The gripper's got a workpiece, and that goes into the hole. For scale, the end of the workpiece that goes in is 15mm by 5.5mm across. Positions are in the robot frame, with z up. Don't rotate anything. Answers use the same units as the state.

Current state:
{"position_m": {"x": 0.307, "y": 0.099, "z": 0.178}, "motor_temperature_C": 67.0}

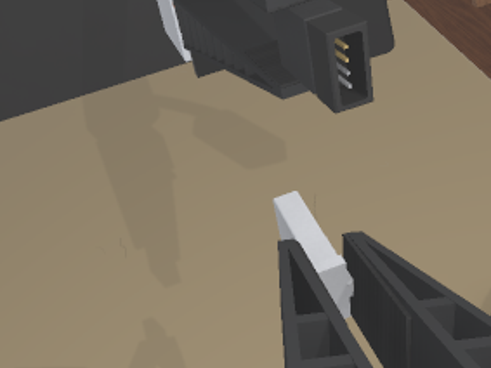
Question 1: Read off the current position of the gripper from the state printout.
{"x": 0.307, "y": 0.099, "z": 0.178}
